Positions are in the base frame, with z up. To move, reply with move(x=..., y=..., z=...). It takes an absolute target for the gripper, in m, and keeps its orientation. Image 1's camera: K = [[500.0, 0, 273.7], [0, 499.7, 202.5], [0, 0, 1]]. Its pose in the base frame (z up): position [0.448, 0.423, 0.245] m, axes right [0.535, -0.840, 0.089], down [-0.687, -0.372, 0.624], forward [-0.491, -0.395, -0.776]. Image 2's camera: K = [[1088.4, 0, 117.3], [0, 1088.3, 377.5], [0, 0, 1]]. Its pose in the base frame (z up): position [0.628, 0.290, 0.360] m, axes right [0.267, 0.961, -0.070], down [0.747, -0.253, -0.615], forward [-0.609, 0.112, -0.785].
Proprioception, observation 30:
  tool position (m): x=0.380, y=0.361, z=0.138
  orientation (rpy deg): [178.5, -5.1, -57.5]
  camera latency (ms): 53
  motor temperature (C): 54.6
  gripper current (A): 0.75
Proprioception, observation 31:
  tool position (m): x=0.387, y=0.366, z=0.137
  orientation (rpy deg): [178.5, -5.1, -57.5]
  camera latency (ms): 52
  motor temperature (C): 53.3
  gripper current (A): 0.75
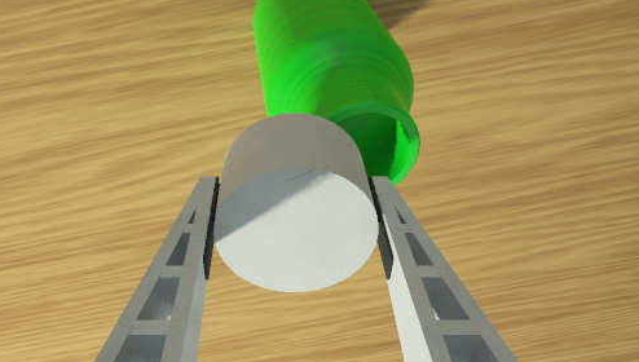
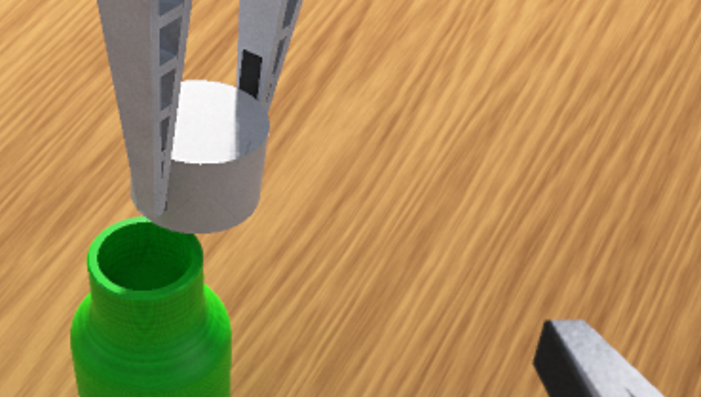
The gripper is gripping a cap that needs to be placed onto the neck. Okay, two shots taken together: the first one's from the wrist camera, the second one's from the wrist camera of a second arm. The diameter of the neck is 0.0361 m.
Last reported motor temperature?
53.3 C
